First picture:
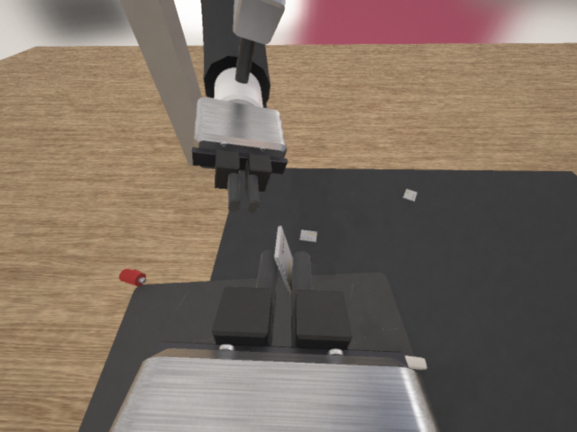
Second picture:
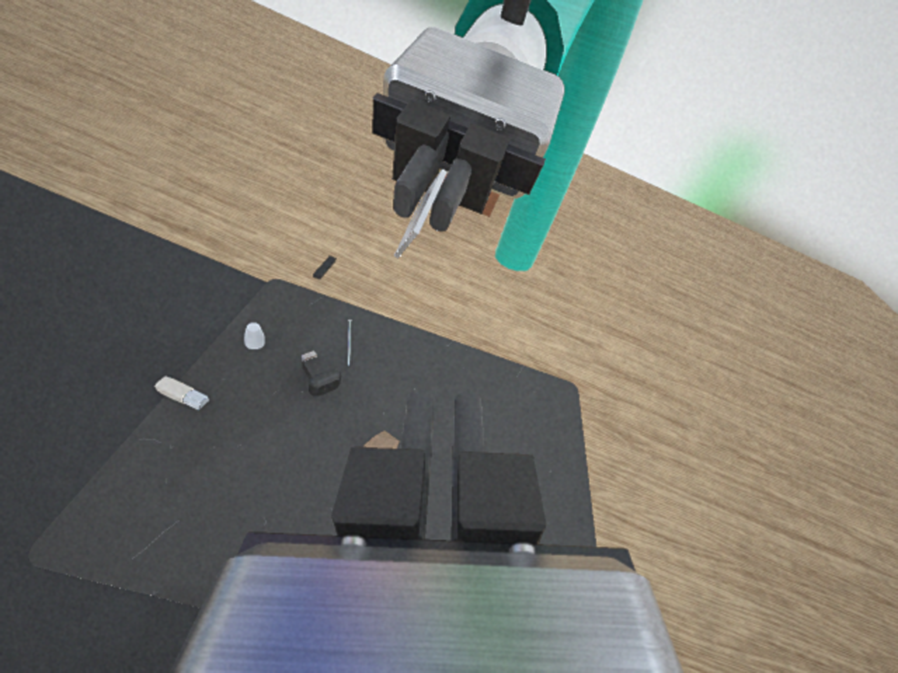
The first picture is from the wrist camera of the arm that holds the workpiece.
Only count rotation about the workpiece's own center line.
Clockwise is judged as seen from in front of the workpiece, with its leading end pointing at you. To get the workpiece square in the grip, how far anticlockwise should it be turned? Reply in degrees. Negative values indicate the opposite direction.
19
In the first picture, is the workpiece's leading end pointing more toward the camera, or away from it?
Away
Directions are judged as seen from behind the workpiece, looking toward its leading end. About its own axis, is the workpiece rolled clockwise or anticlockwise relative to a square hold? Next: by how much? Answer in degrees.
Anticlockwise, 19 degrees
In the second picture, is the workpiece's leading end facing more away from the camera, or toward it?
Toward
